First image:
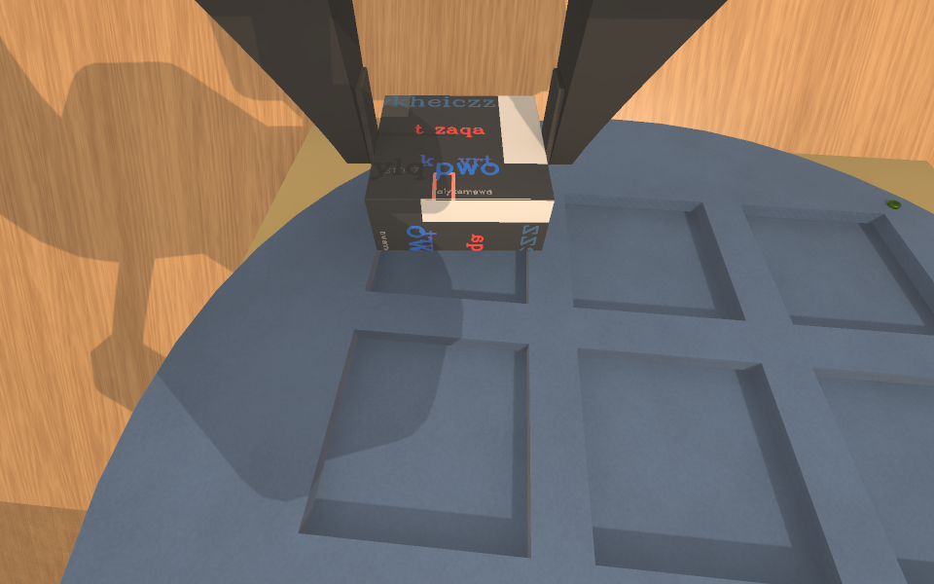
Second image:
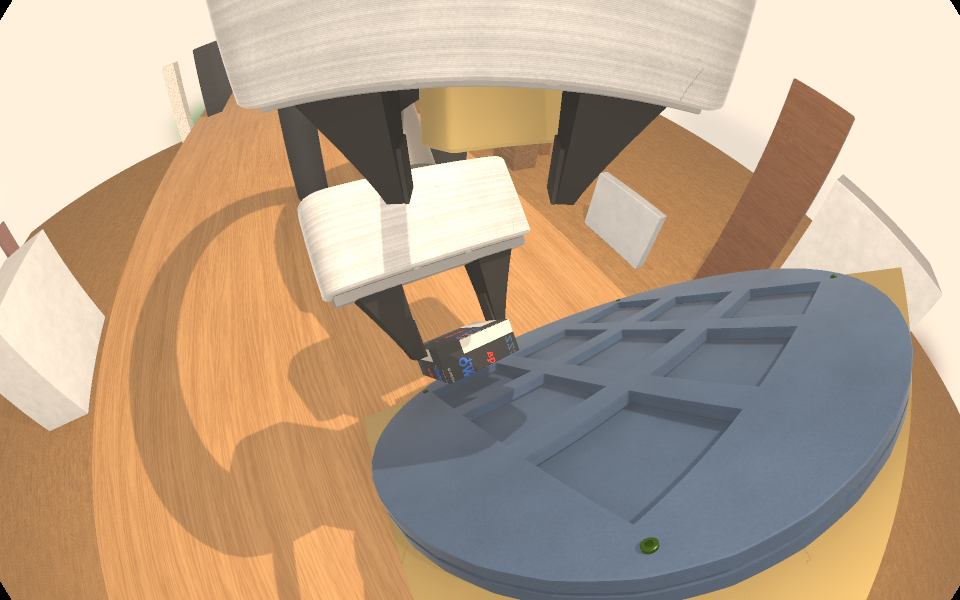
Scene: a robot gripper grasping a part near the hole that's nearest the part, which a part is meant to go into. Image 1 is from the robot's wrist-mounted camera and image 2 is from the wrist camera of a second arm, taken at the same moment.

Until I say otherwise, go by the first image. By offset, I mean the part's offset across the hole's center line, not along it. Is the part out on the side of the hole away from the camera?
Yes
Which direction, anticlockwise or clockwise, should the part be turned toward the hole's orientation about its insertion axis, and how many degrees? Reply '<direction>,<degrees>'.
clockwise,5
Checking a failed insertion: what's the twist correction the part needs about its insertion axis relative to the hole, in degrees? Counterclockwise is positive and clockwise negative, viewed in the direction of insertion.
-5°
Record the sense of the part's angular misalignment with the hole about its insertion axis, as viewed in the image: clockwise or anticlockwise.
anticlockwise
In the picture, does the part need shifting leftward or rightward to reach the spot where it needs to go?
It needs shifting leftward.
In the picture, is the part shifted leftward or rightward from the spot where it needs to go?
It's shifted rightward.
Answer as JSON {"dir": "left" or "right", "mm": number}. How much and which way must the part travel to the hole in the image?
{"dir": "left", "mm": 1.9}
